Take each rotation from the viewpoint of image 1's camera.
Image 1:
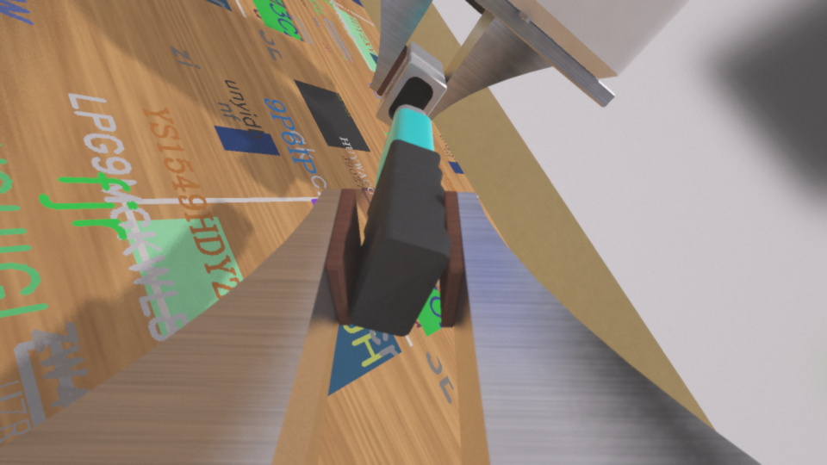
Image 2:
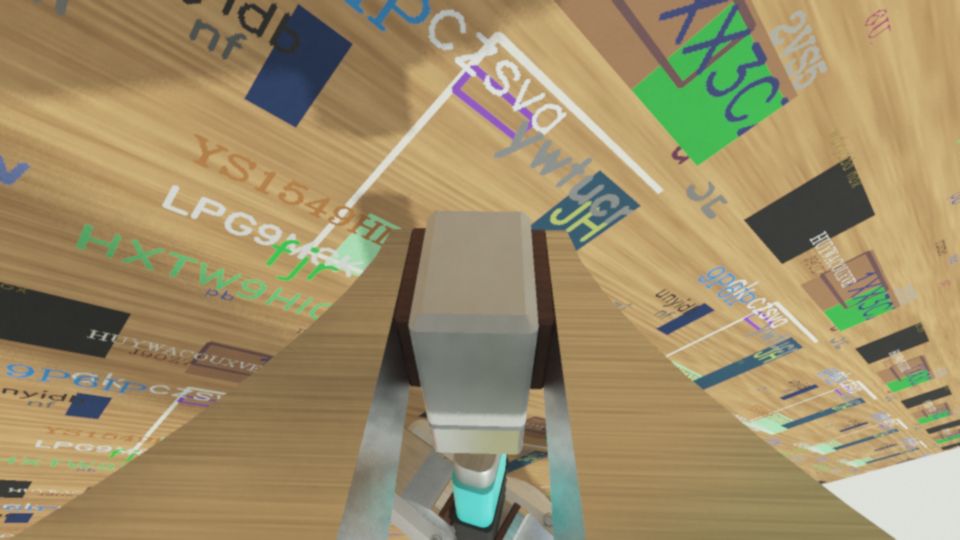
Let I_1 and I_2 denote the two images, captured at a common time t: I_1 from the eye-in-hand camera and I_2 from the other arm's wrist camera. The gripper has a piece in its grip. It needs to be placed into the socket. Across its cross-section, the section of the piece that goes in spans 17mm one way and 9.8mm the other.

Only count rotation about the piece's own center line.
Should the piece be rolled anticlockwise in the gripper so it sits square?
Yes
